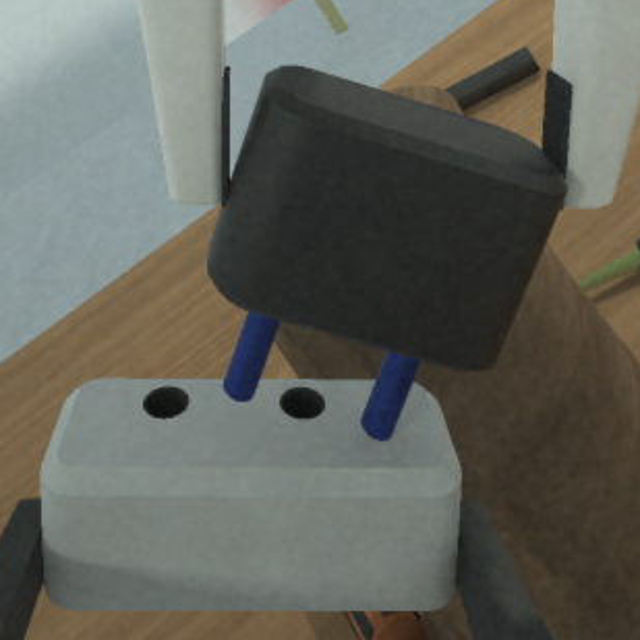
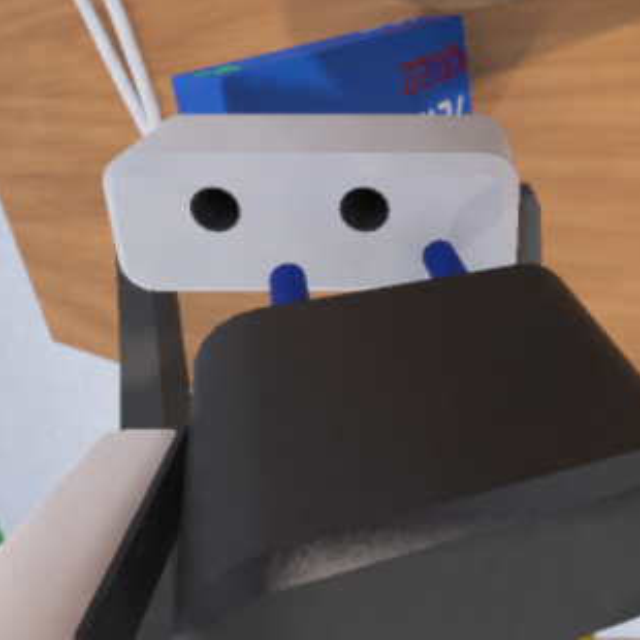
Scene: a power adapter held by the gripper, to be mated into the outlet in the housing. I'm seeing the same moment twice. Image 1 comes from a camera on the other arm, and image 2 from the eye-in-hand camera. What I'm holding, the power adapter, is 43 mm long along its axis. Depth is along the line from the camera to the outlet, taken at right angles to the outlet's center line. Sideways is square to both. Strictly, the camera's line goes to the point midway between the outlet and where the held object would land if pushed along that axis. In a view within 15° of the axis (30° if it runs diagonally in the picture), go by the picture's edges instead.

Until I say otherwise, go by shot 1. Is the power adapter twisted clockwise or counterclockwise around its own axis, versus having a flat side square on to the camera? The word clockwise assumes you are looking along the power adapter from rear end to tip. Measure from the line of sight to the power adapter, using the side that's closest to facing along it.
Counterclockwise
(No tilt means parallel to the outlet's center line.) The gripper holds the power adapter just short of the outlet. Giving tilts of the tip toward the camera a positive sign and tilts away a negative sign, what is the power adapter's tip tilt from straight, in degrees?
-2°
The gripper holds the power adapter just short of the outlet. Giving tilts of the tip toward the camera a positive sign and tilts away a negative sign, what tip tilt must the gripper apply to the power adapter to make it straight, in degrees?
+2°
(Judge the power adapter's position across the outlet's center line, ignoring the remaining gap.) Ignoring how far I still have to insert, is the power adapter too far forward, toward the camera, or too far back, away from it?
It's too far forward.
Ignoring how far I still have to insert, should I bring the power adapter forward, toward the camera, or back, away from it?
I should bring it back.
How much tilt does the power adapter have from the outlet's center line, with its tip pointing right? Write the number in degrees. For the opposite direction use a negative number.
-17
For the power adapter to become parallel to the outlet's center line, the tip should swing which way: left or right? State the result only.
Right
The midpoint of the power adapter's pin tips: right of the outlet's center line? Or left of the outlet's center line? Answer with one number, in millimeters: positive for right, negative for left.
9.8
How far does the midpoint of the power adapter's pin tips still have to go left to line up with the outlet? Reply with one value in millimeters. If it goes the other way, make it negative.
9.8
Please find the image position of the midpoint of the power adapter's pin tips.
x=306, y=411
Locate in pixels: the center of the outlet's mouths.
x=234, y=402
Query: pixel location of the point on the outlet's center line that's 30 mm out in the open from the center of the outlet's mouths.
x=235, y=198
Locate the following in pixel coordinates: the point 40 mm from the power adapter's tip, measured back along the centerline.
x=409, y=136
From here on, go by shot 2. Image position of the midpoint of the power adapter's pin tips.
x=364, y=264
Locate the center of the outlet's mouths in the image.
x=289, y=209
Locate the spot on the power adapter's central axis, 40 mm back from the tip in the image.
x=469, y=569
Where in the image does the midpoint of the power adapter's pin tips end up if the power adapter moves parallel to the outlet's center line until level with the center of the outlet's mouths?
x=367, y=250
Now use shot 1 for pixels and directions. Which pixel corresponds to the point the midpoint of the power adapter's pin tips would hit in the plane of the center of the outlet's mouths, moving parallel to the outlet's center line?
x=306, y=434
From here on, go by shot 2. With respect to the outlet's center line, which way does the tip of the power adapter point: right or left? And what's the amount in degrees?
Left, 17°
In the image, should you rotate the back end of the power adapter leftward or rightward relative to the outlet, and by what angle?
Leftward, 17°
